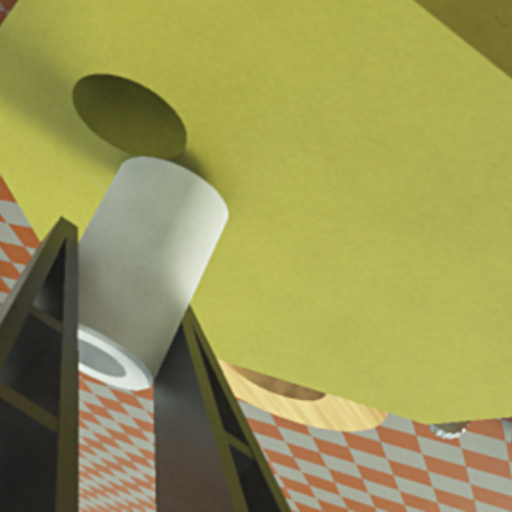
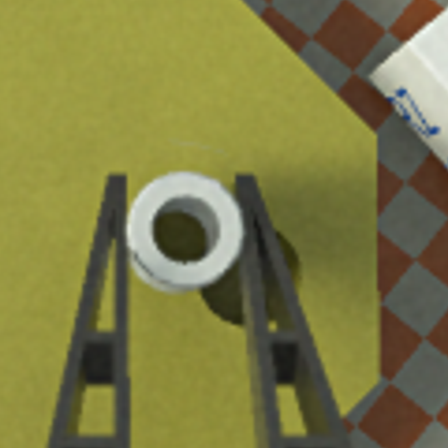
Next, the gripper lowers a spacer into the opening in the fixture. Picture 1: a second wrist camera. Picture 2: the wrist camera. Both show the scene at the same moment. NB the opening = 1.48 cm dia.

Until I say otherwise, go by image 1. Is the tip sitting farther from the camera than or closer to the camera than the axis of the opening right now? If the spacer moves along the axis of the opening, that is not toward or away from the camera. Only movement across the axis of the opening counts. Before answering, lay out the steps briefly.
Tip at (172, 194), opening at (128, 118)
Gap along the axis ≈ 2.4 mm
Pushed straight in, it lands at (180, 179)
Its miss has a component of 29.8 px farther from the camera
Scale that way ≈ 4.35 px/mm
Offset = 29.8 / 4.35 = 6.9 mm
So: farther
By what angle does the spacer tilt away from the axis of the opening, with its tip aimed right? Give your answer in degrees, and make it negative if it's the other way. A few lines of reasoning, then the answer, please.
Tip at (172, 194)
20 mm back along its center line: (98, 341)
If it were straight, that would be at (100, 340)
The difference has a component of 0.8 px left
At about 9.28 px/mm, that's 0.8 / 9.28 = 0.1 mm
Its rear end leans asin(0.1 / 20) = 0° that way
So: 0
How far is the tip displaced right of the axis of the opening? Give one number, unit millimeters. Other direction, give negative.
8.8
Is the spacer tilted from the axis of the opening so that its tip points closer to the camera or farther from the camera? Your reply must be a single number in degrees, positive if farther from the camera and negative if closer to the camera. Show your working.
Tip at (172, 194)
20 mm back along its center line: (98, 341)
If it were straight, that would be at (100, 340)
The difference has a component of 1.6 px farther from the camera
At about 3.09 px/mm, that's 1.6 / 3.09 = 0.5 mm
Its rear end leans asin(0.5 / 20) = 1° that way, so its tip points closer to the camera
So: -1
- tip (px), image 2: (177, 241)
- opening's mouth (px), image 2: (249, 274)
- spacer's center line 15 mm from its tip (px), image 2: (182, 233)
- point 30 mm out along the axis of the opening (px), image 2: (276, 270)
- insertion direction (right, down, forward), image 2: [0.00, 0.11, 0.99]
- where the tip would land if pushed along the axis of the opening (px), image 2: (176, 242)
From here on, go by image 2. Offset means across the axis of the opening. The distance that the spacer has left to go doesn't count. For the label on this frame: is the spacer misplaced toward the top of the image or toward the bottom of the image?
Top
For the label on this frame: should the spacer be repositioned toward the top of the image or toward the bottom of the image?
Bottom
